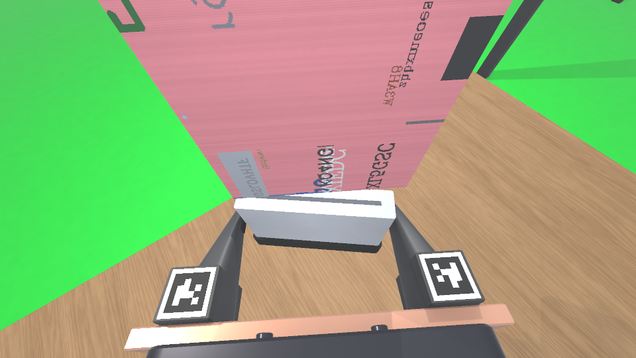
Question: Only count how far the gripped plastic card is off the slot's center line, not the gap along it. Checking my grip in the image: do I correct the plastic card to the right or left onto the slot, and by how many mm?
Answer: Left, 2.5 mm
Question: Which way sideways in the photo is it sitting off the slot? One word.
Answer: right
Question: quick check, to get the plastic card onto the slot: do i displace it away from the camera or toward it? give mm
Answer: away from the camera, 9.4 mm
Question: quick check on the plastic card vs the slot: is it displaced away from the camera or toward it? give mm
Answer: toward the camera, 9.4 mm
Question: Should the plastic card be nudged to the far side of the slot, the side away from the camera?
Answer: Yes
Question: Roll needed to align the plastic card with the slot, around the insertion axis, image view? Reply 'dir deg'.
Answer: cw 8.7
